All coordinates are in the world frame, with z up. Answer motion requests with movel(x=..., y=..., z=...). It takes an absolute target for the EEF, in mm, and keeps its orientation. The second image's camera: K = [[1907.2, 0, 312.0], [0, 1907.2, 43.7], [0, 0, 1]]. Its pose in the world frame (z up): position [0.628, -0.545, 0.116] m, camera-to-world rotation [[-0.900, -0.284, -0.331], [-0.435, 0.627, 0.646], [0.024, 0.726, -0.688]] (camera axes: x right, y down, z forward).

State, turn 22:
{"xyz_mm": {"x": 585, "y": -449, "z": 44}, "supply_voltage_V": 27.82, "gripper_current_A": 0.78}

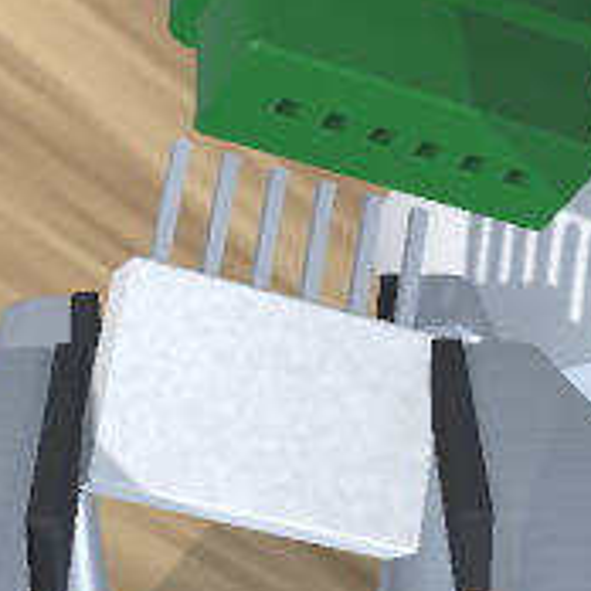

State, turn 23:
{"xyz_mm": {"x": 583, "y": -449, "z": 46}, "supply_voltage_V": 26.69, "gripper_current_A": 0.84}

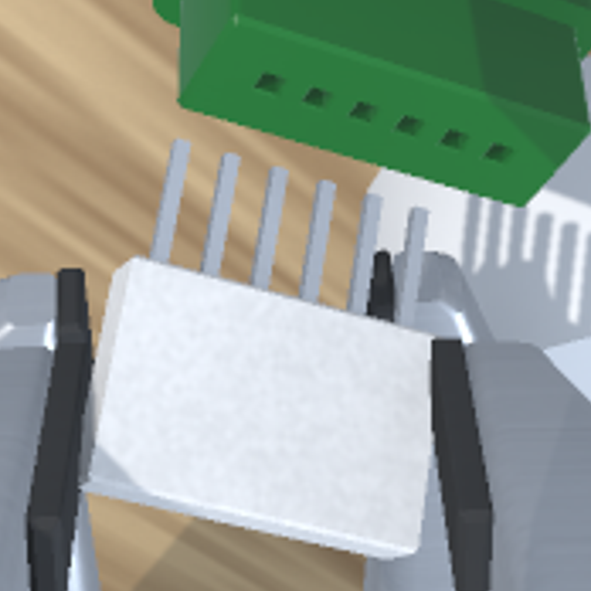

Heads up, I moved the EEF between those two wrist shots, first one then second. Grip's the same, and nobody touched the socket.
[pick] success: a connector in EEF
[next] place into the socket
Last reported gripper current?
0.84 A

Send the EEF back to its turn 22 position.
movel(x=585, y=-449, z=44)
